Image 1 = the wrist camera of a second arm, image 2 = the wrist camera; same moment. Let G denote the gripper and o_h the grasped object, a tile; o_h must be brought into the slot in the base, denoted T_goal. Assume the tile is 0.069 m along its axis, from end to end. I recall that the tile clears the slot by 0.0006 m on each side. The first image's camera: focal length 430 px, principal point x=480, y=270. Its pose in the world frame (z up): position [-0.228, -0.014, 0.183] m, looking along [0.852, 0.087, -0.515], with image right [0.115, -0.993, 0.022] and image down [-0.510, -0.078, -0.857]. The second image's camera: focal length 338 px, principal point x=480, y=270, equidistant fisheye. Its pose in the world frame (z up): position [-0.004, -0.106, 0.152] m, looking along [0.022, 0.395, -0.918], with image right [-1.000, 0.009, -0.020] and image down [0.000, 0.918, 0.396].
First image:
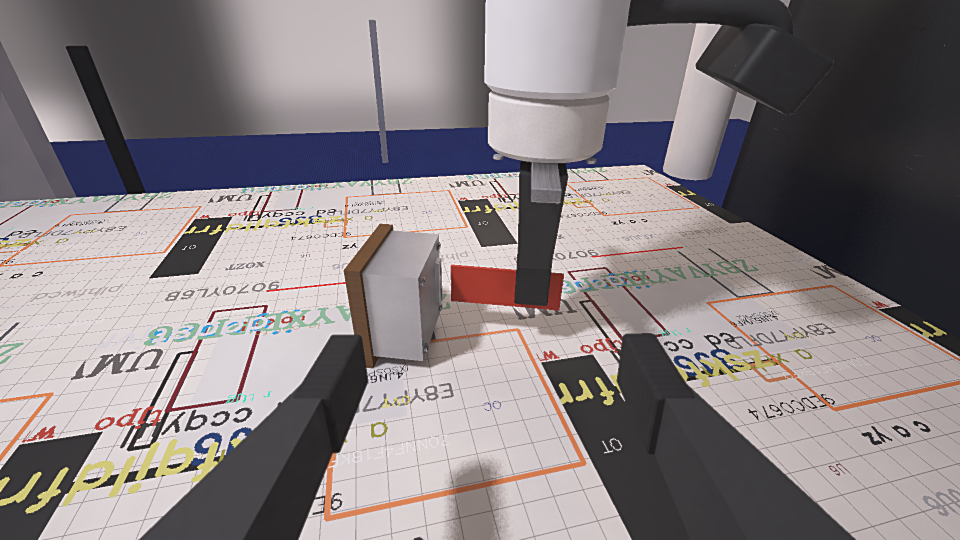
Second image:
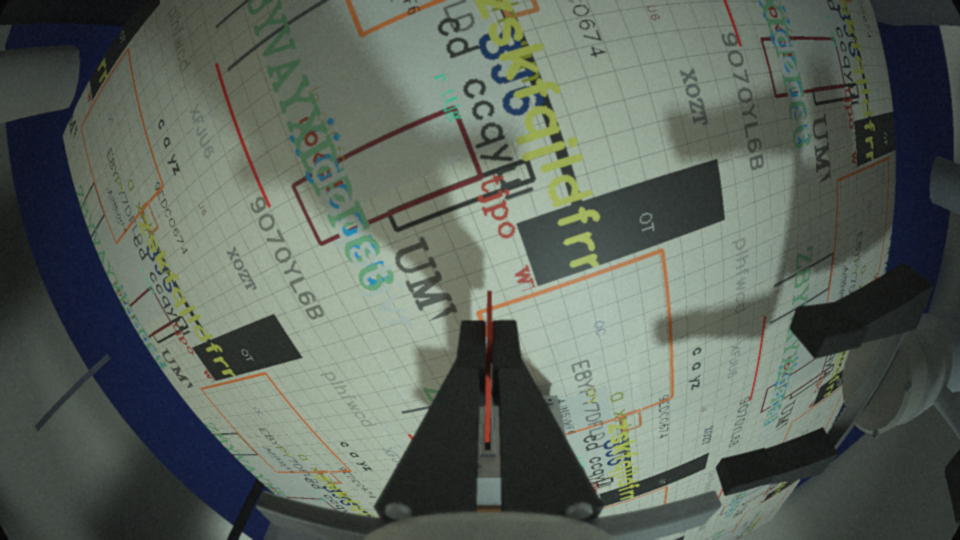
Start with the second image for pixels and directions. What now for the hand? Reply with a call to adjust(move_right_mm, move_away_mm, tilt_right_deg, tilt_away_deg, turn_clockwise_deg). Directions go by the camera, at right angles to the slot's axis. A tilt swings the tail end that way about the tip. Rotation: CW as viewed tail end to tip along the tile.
adjust(0.3, 0.0, 0, 0, 0)
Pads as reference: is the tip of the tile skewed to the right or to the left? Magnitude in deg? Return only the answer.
1.0° left
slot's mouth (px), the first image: x=441, y=282
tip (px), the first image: x=451, y=283
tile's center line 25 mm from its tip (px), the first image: x=490, y=286
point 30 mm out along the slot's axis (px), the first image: x=488, y=286
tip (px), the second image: x=487, y=422
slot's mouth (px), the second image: x=487, y=430
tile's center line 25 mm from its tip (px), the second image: x=488, y=387
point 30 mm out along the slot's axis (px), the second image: x=488, y=389
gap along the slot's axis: 6 mm
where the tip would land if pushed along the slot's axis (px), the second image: x=487, y=429
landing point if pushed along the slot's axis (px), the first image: x=441, y=282
